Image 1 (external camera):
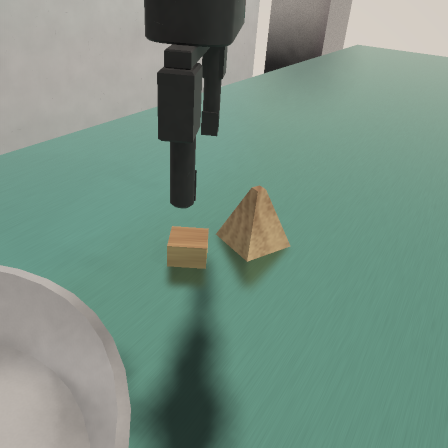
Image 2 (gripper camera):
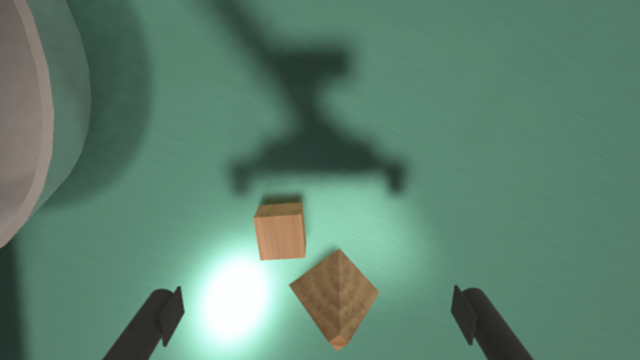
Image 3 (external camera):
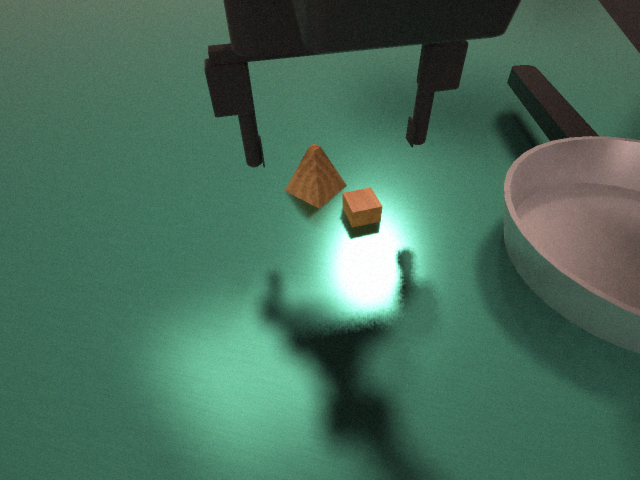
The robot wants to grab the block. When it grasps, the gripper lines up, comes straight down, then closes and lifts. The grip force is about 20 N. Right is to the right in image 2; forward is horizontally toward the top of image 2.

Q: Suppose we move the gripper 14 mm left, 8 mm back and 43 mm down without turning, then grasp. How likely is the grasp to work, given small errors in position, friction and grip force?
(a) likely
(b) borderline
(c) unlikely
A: a

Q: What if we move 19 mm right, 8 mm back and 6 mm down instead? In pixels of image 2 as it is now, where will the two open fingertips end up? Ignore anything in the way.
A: (247, 308) and (497, 307)

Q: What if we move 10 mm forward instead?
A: (178, 271) and (456, 270)

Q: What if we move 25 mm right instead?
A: (259, 298) and (528, 297)

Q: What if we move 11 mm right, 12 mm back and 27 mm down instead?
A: (240, 280) and (451, 280)

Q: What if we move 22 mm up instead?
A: (150, 355) and (484, 353)

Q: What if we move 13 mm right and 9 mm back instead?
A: (226, 321) and (487, 320)

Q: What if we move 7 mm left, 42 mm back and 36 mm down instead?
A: (209, 322) and (396, 321)
